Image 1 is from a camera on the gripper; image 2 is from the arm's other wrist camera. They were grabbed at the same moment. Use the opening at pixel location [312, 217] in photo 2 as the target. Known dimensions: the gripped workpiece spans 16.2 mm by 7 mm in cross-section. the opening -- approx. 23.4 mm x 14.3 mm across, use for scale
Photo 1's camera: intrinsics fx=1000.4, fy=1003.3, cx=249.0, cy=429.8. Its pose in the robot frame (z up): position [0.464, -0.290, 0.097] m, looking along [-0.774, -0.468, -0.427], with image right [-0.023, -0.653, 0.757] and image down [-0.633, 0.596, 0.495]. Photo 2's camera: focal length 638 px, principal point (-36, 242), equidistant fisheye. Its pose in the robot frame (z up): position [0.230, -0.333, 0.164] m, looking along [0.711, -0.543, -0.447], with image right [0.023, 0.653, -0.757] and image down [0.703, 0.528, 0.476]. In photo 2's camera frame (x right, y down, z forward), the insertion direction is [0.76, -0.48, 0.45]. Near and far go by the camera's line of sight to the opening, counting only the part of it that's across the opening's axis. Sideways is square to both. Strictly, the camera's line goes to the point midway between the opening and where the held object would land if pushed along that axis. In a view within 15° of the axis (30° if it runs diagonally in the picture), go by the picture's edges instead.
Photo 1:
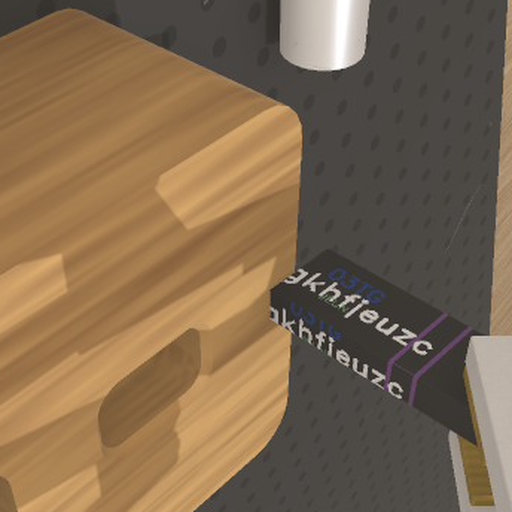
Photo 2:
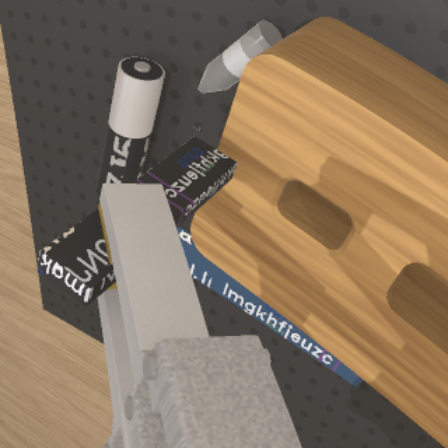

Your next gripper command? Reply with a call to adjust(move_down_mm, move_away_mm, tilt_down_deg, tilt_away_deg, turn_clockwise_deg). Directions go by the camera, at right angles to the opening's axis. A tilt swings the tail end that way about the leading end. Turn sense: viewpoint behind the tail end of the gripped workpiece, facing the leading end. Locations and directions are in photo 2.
adjust(32.8, -12.7, -1, 1, 0)
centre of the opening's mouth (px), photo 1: (158, 392)
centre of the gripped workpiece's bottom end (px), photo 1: (296, 281)
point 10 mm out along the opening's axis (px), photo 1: (203, 422)
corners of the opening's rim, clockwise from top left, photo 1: (101, 401), (206, 322), (207, 383), (110, 462)
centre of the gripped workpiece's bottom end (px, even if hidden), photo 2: (214, 156)
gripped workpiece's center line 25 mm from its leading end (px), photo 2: (169, 193)
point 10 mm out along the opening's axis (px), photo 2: (297, 233)
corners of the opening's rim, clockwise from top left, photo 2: (287, 176), (355, 222), (334, 257), (271, 212)
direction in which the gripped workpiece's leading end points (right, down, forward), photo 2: [0.74, -0.49, 0.46]
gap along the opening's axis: 0.3 mm
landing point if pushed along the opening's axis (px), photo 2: (214, 156)
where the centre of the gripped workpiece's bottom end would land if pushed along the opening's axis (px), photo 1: (294, 280)
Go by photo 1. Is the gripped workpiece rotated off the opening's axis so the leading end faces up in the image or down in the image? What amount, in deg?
1 degree up
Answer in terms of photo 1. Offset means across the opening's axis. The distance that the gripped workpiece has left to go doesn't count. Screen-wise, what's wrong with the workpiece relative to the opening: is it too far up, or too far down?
It's too far up on the screen.
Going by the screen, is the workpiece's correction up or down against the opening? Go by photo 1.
The correction is down on the screen.
